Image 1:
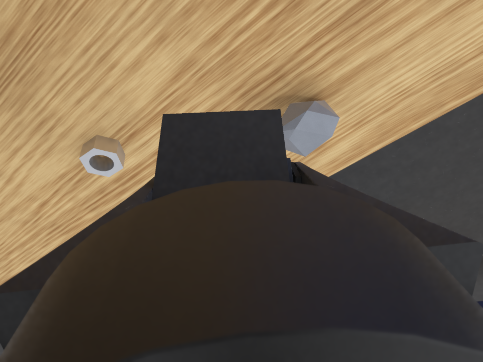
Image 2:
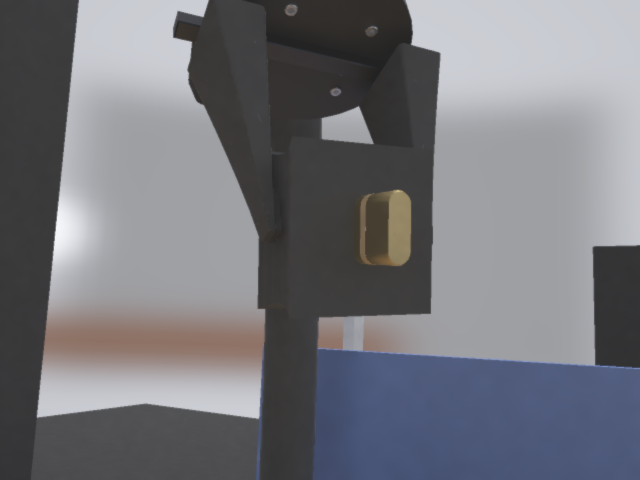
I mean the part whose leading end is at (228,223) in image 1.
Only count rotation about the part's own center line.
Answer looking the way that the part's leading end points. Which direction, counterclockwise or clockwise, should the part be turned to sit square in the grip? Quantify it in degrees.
counterclockwise, 4°
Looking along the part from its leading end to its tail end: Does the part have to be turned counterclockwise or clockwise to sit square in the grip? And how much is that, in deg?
clockwise, 4°
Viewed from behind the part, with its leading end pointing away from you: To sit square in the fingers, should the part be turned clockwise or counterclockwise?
counterclockwise
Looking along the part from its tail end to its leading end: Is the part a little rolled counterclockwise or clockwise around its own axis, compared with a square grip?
clockwise
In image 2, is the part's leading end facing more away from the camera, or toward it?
toward
